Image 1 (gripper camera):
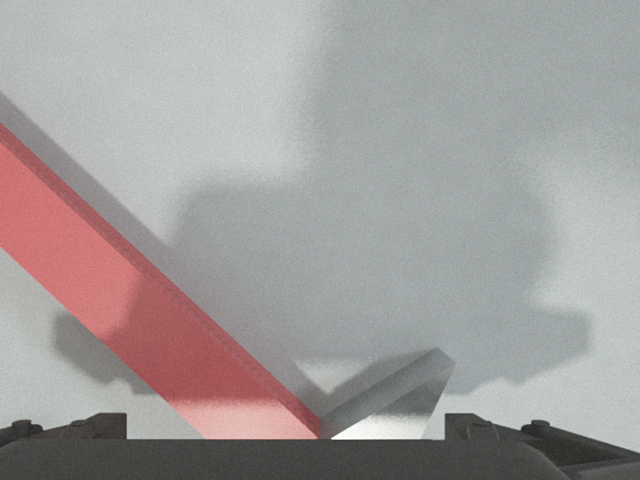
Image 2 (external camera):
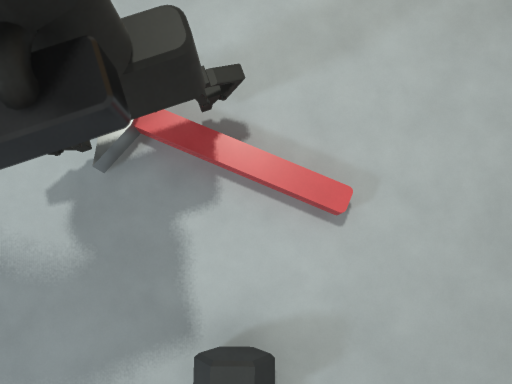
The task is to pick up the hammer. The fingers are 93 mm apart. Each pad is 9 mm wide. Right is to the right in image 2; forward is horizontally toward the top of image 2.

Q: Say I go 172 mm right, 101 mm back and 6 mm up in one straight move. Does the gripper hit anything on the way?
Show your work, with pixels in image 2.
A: Path of the gripper's tip: (145, 125) to (364, 249)
Height above the table: 22 mm to 28 mm
After 6 mm, a finger hits the hammer at (95, 151).
Answer: Yes
